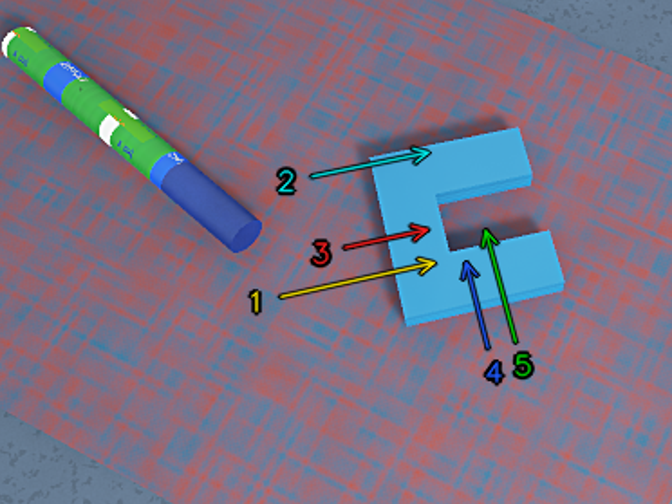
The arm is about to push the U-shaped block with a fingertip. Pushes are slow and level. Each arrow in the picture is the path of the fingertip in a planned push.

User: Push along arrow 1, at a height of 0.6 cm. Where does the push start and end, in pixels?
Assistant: From (280, 296) to (433, 263)

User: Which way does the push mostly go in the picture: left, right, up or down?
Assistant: right

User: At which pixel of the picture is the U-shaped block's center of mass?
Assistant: (456, 225)

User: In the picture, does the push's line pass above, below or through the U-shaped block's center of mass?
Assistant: Below it

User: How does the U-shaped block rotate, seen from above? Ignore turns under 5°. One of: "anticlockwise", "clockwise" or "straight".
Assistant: anticlockwise
